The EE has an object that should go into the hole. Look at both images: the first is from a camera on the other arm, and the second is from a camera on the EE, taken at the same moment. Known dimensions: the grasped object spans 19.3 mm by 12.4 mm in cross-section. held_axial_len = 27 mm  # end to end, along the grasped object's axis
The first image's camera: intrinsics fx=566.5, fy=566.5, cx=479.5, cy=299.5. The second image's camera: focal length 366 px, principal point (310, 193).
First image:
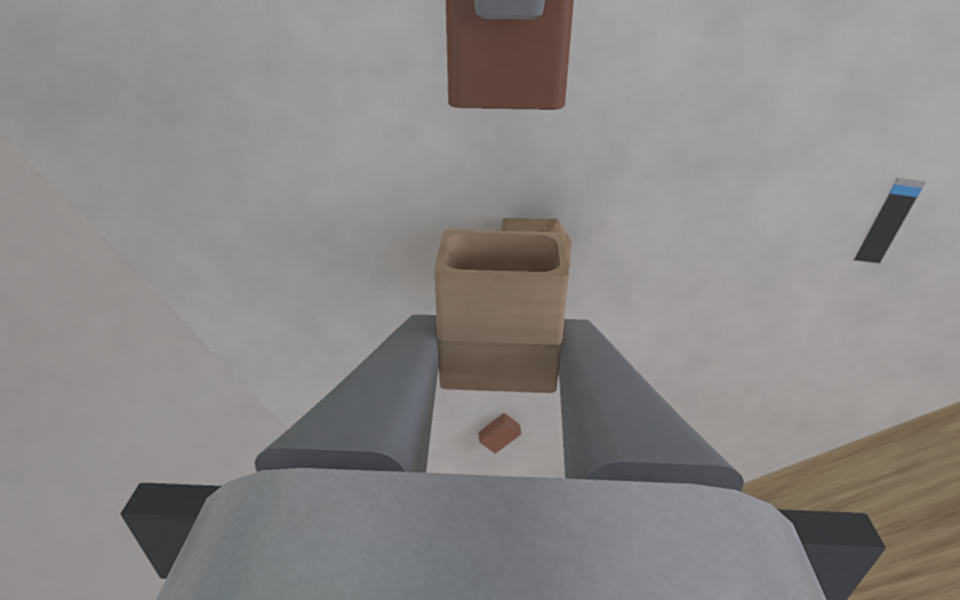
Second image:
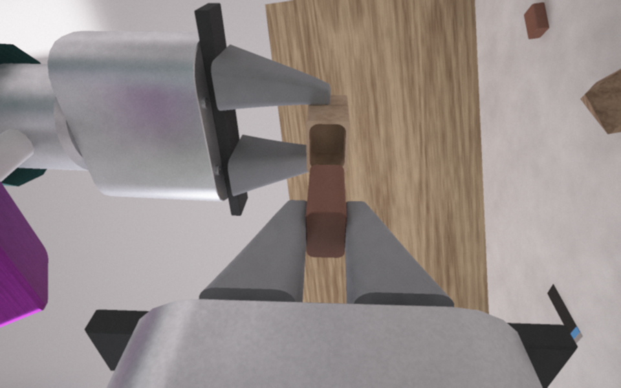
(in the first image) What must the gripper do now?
It's lined up and straight, so guide it straight in.
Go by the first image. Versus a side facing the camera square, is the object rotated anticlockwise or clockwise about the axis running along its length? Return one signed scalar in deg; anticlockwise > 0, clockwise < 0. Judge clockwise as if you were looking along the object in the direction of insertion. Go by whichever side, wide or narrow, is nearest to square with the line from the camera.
0
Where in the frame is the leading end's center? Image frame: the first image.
(506, 100)
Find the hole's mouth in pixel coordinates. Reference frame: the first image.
(501, 251)
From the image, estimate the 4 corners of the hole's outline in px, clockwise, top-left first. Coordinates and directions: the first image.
(449, 232), (556, 235), (561, 272), (441, 269)
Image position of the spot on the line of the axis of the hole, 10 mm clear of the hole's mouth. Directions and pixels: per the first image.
(503, 204)
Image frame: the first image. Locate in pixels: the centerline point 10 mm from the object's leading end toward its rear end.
(508, 36)
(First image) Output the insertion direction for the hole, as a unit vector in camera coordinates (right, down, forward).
[-0.01, 0.84, 0.55]
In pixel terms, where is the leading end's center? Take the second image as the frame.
(326, 186)
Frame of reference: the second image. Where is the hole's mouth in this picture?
(327, 147)
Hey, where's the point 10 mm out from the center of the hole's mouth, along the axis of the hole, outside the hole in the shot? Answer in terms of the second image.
(327, 159)
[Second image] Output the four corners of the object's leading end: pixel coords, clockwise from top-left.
(309, 164), (344, 164), (342, 207), (310, 206)
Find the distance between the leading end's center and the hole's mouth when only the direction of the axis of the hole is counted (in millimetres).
29.2
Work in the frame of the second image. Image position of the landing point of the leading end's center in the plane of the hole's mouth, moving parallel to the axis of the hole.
(327, 147)
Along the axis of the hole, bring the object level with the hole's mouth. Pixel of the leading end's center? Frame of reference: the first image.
(501, 251)
